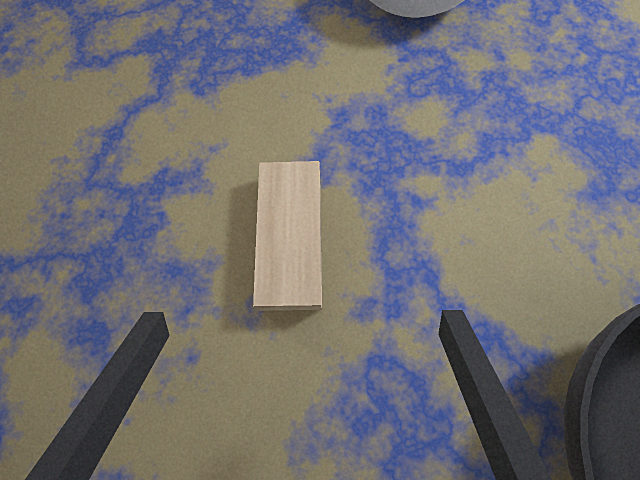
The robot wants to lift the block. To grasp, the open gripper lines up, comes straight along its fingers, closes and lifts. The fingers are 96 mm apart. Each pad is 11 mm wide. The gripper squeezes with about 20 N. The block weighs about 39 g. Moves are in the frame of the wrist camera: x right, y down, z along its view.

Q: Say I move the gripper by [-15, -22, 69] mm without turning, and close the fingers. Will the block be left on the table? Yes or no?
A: Yes

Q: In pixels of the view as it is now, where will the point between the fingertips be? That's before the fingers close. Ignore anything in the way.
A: [281, 251]

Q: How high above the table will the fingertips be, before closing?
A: 26 mm
